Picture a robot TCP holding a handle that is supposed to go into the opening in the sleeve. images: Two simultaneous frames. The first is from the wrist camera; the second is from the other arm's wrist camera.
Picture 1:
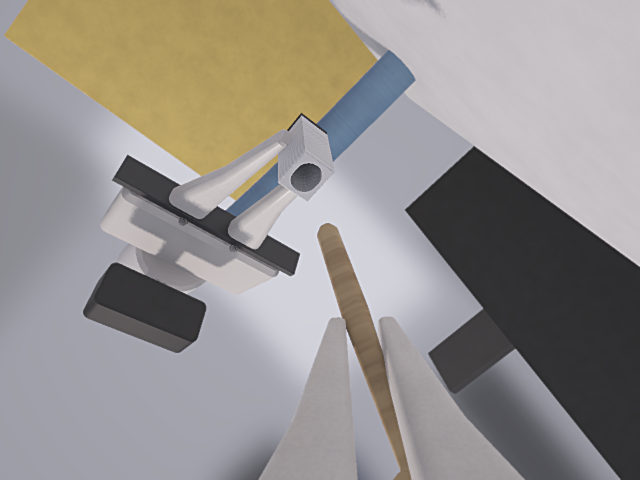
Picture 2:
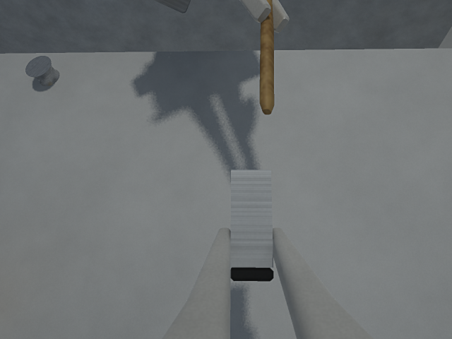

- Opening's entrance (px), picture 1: (306, 177)
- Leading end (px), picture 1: (325, 227)
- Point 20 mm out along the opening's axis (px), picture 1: (309, 204)
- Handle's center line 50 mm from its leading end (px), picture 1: (359, 323)
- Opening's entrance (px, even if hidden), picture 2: (250, 174)
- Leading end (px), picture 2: (266, 112)
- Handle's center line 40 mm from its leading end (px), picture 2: (267, 39)
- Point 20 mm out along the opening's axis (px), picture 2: (249, 129)
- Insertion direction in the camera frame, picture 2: [-0.01, 0.97, -0.24]
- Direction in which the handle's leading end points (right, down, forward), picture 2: [-0.04, 0.94, -0.35]
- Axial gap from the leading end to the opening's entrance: 27.9 mm
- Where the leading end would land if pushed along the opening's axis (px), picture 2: (268, 174)
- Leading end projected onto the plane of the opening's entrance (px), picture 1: (320, 188)
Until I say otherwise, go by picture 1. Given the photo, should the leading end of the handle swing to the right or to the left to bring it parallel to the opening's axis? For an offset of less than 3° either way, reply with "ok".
Right
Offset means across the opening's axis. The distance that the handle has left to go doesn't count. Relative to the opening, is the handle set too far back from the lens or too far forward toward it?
Too far back from the lens, 5.5 mm.
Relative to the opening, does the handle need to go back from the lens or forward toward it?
Forward toward the lens, 5.5 mm.
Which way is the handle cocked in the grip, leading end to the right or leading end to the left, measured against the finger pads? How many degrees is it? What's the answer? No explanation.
Left, 11°
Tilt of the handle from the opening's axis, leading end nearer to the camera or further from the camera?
Further
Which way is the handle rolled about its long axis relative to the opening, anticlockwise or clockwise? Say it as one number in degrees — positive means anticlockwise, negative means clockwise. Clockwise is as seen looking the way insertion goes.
-25
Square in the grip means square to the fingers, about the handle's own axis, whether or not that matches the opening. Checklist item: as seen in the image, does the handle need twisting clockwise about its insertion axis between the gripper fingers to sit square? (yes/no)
Yes
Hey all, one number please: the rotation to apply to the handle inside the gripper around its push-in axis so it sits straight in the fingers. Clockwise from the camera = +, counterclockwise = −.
24°
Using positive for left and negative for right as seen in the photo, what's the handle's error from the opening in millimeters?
-5.0 mm
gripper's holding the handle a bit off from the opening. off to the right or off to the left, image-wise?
to the right
